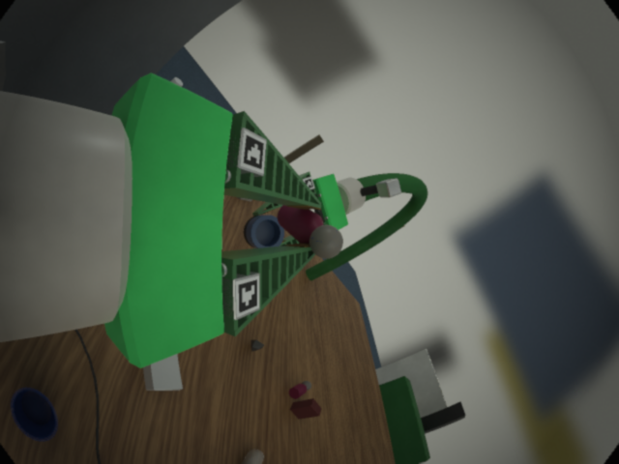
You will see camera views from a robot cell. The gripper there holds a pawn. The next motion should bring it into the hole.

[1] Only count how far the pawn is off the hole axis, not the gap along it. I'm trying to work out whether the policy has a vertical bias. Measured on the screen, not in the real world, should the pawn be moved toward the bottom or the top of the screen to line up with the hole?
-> Bottom
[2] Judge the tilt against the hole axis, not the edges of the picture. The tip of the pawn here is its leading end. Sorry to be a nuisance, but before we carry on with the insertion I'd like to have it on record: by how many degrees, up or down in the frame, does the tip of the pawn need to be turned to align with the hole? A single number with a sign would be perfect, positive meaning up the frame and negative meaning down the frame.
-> -20°
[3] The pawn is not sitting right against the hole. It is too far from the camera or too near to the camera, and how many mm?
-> Too near to the camera, by 10 mm.
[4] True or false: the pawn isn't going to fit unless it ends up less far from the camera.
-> False
